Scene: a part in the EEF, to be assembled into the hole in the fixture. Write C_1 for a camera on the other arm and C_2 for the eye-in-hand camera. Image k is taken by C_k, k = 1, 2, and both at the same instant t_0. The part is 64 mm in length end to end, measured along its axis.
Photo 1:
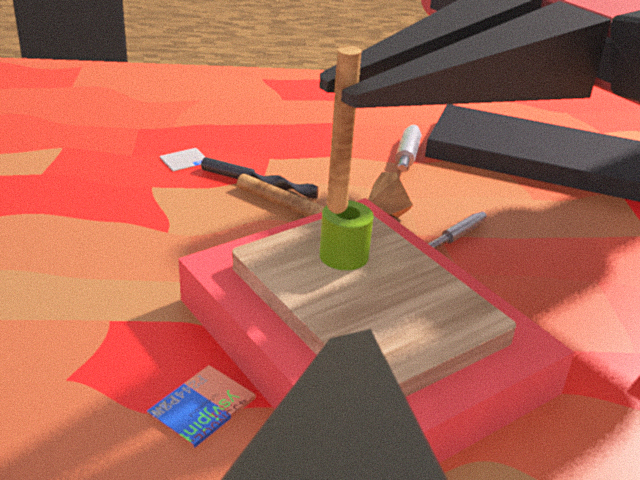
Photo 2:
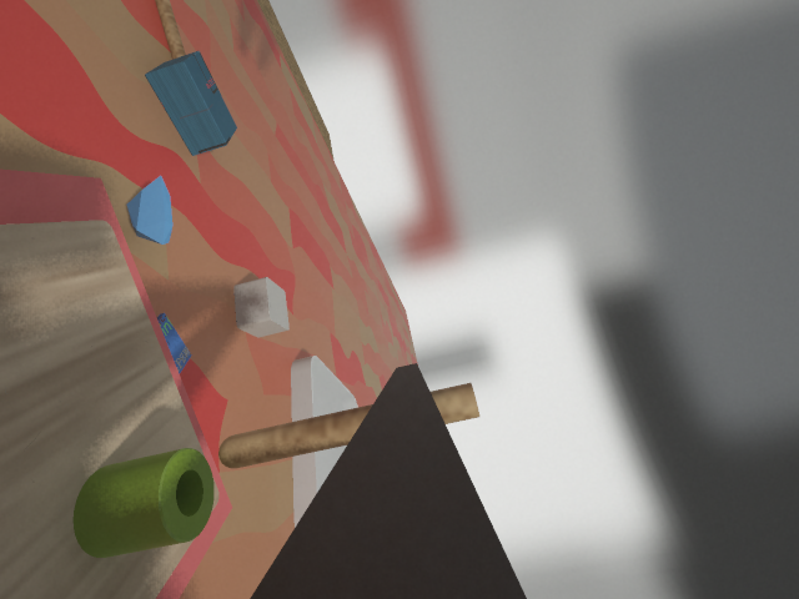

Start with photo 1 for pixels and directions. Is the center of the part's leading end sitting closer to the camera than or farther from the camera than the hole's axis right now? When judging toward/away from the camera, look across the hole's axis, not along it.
closer
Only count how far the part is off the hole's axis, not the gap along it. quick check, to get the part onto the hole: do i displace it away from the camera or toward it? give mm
away from the camera, 7.9 mm
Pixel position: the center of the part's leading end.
[336, 211]
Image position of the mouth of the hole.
[347, 212]
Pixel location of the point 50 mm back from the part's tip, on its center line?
[346, 89]
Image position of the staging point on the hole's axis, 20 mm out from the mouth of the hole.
[351, 168]
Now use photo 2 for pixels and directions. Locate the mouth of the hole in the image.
[190, 492]
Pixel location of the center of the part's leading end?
[221, 454]
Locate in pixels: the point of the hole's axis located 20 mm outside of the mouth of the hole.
[270, 476]
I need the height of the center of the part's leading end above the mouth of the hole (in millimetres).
5.1 mm
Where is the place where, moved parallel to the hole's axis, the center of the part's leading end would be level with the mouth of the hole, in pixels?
[202, 458]
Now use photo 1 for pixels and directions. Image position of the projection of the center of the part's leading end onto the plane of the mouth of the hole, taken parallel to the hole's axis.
[335, 222]
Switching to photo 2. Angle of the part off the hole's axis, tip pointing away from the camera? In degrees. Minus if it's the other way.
0
